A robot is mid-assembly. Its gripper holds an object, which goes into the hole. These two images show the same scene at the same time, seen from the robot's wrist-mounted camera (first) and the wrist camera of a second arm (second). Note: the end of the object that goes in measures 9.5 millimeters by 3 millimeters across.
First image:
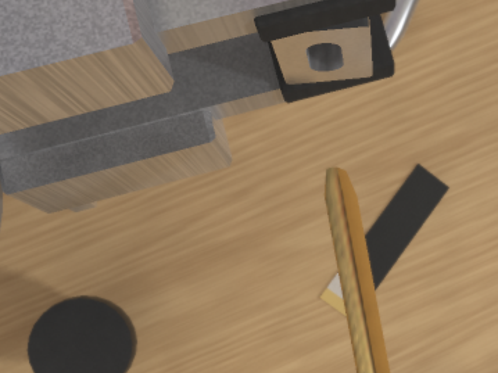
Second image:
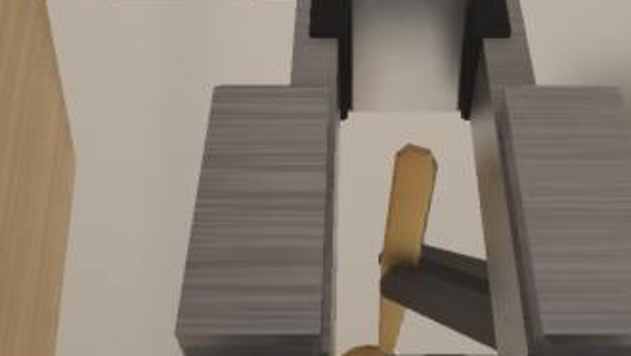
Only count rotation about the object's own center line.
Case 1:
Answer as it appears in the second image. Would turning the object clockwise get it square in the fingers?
no
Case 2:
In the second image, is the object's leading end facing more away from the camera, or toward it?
toward
